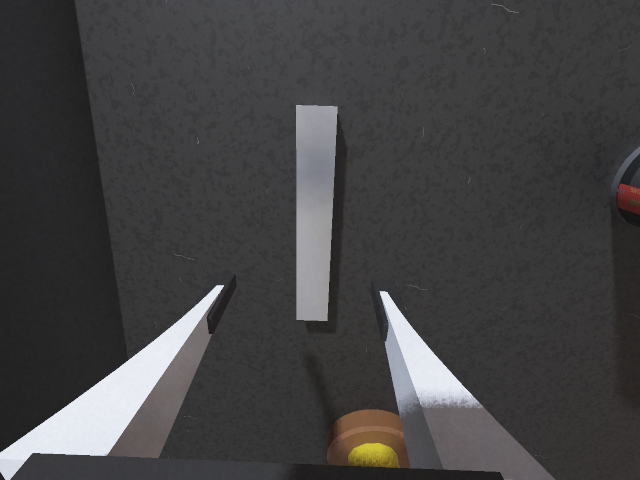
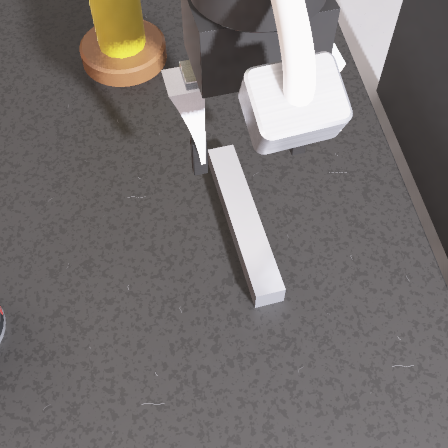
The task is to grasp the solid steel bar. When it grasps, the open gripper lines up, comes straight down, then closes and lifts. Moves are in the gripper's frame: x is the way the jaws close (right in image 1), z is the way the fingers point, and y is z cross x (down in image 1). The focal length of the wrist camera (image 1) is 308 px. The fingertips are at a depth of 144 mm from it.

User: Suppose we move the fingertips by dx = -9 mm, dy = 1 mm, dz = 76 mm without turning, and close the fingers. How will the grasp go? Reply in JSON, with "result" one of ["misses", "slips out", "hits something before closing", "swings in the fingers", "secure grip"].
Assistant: {"result": "secure grip"}

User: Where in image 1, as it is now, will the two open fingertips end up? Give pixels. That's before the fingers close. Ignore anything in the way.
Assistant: [253, 223] and [343, 227]

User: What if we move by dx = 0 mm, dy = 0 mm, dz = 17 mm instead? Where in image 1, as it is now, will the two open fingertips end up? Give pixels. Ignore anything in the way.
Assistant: [245, 263] and [366, 268]

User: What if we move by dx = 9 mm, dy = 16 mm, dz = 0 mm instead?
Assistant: [258, 309] and [386, 314]

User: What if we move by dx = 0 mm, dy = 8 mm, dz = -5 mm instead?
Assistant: [235, 301] and [370, 306]

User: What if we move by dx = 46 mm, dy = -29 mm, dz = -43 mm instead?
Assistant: [342, 277] and [550, 285]

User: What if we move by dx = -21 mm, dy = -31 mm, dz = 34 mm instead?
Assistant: [209, 195] and [328, 199]

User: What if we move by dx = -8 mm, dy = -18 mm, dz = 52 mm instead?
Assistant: [244, 208] and [349, 212]

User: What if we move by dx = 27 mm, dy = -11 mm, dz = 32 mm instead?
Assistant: [299, 235] and [414, 239]

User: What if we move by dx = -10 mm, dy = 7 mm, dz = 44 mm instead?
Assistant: [240, 252] and [343, 256]
